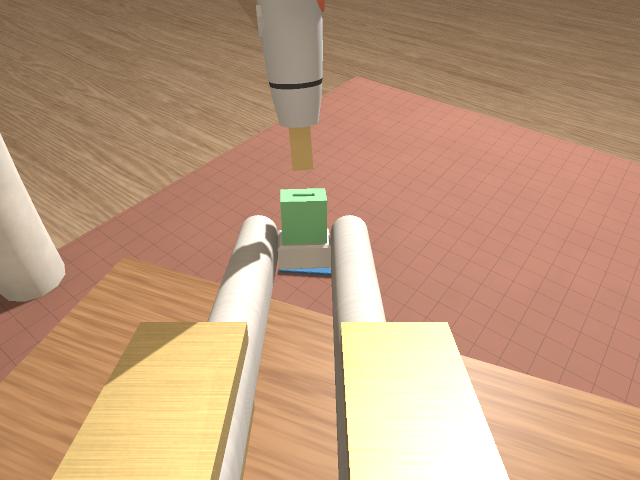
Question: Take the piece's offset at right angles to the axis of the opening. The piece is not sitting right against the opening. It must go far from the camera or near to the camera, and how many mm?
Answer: Far from the camera, by 2.7 mm.

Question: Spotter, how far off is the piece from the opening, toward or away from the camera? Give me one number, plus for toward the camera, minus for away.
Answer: +2.7 mm

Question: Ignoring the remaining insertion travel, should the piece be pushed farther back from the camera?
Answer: Yes.

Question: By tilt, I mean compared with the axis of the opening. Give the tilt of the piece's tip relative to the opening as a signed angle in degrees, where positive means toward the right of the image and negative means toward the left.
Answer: +3°

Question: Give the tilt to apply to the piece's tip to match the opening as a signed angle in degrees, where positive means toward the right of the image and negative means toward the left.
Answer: -3°
